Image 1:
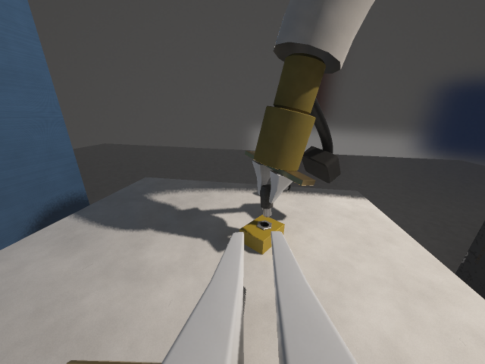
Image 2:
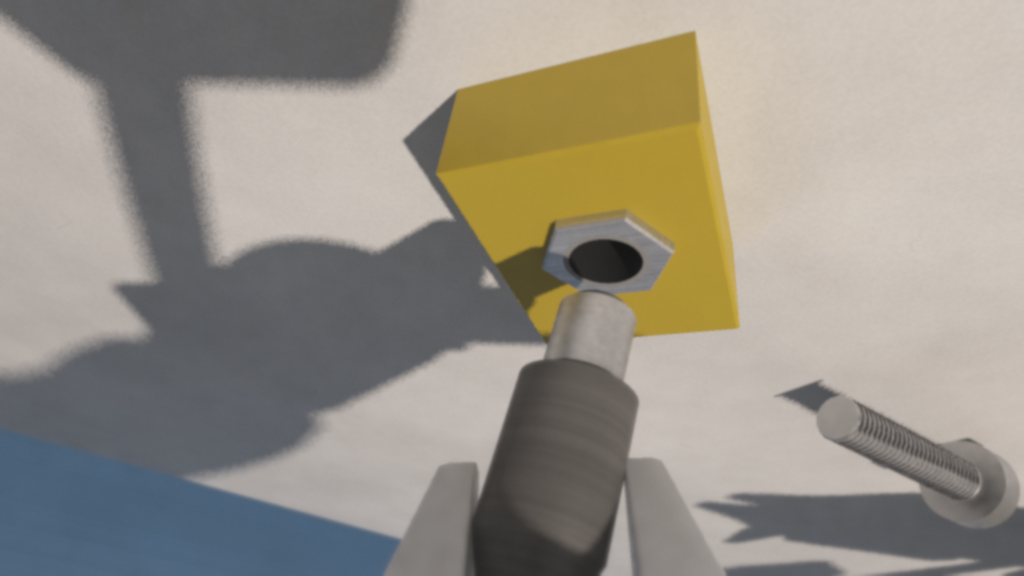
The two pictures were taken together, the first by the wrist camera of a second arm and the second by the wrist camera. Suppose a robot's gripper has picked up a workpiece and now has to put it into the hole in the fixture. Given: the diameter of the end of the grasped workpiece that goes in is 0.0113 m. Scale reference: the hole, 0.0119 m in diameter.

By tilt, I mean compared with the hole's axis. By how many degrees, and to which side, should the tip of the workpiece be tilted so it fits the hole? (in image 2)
9° to the left
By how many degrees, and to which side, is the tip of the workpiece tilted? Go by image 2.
9° to the right
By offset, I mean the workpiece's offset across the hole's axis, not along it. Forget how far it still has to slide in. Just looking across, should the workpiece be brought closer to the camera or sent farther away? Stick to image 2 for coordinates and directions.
farther away
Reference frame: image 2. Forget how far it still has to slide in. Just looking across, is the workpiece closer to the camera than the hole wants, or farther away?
closer
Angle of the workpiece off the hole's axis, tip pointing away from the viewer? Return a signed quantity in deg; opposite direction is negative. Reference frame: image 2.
0
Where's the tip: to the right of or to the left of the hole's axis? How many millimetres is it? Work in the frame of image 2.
0.5 mm left
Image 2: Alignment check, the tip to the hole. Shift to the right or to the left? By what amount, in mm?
0.5 mm right
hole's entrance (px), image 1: (264,224)
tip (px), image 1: (267,216)
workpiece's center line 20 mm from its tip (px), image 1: (266,201)
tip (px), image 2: (599,305)
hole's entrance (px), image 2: (605,262)
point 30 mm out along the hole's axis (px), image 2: (595,440)
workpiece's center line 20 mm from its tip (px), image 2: (567,432)
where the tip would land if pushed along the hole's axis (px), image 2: (603,245)
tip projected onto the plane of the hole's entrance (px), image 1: (266,223)
